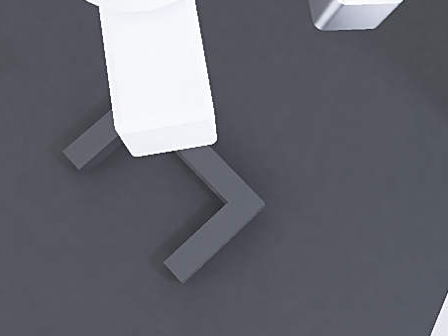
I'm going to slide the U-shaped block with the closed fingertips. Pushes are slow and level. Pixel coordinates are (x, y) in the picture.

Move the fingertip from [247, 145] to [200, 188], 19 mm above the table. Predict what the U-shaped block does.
It slides, and turns clockwise by about 20° (seen from above).
